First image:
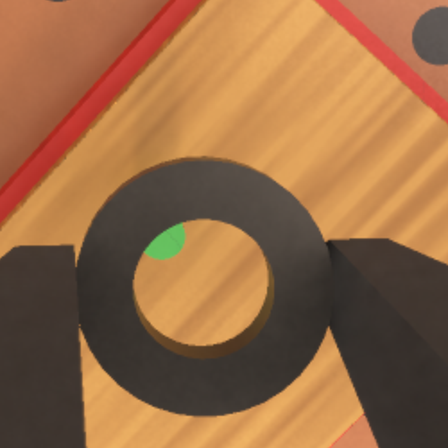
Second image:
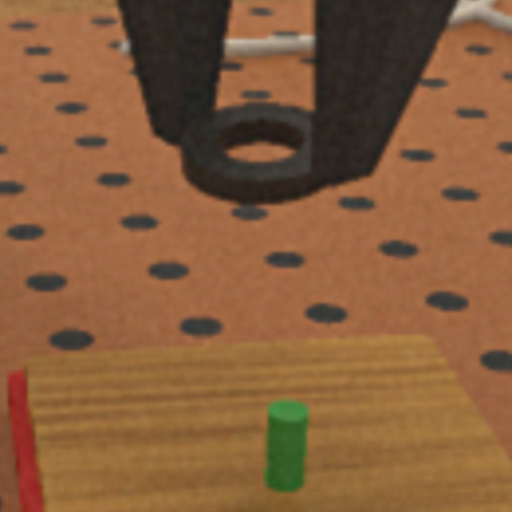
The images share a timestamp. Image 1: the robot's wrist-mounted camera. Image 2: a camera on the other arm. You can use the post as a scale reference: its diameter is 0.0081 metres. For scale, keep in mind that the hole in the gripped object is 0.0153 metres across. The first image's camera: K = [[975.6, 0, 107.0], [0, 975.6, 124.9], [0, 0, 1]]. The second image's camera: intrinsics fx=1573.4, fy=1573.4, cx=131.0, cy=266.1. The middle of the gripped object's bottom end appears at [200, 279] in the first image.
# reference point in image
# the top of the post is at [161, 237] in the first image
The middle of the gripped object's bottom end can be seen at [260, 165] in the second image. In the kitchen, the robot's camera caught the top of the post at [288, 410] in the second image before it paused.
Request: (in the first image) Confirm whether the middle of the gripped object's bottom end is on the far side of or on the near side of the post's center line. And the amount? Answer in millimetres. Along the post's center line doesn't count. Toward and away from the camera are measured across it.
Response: 12.2 mm to the near side

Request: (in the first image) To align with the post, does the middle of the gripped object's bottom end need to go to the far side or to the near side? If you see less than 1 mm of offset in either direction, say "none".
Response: Far side

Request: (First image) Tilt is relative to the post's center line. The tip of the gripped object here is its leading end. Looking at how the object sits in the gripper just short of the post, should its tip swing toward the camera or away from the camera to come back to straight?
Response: Its tip should swing 8.5° toward the camera.

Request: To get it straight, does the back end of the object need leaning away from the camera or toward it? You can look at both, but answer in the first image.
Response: Away from the camera

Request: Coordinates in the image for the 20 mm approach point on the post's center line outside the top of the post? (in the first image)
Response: [171, 278]

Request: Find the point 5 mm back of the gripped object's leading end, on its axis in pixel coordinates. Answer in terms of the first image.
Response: [203, 289]

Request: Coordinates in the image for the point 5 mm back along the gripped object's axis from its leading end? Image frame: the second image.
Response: [260, 140]

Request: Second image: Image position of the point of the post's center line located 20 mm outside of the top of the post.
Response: [294, 319]

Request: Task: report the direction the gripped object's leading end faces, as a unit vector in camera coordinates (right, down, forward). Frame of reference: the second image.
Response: [0.05, 0.84, 0.55]

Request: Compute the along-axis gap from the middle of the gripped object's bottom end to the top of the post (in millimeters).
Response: 55.1

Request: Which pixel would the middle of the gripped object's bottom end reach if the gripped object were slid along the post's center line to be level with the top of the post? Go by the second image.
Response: [247, 435]

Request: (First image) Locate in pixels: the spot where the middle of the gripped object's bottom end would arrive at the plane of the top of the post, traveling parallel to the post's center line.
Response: [164, 164]

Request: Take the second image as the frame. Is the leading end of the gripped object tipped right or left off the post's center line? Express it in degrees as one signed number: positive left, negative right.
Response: -2.5
